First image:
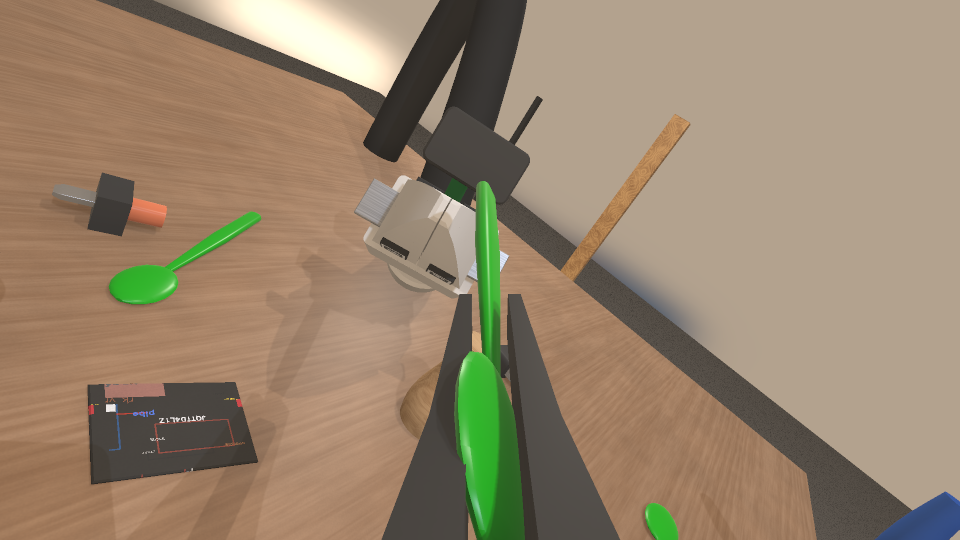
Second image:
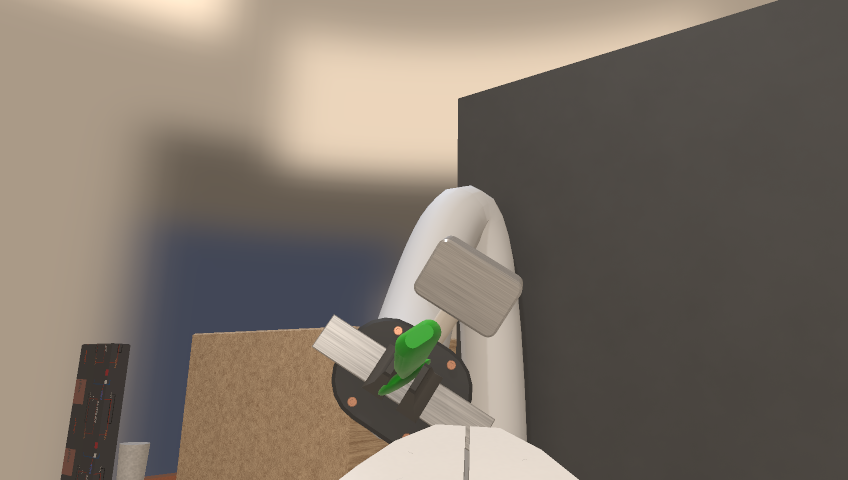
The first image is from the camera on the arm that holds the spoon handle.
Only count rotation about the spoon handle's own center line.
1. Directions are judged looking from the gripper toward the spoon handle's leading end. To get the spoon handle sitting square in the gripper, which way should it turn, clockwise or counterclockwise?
clockwise
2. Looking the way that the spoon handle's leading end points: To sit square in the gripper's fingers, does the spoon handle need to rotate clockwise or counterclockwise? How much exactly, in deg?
24.6 deg clockwise
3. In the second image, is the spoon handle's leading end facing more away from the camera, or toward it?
toward
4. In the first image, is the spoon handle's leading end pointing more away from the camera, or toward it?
away
